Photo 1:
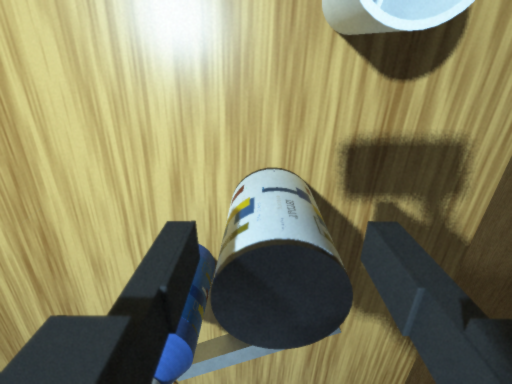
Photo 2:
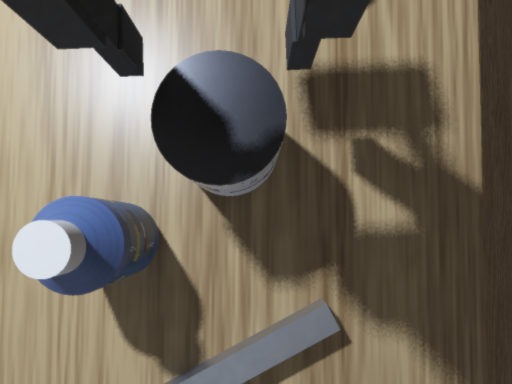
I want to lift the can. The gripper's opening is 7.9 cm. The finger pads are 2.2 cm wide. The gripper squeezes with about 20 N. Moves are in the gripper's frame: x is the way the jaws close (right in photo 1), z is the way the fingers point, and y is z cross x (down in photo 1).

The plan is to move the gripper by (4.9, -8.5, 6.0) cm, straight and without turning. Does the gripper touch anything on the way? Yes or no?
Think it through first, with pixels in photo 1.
Path of the gripper's tip: (280, 240) to (366, 49)
Height above the table: 10.6 cm to 4.6 cm
Nothing is in the way.
Answer: No
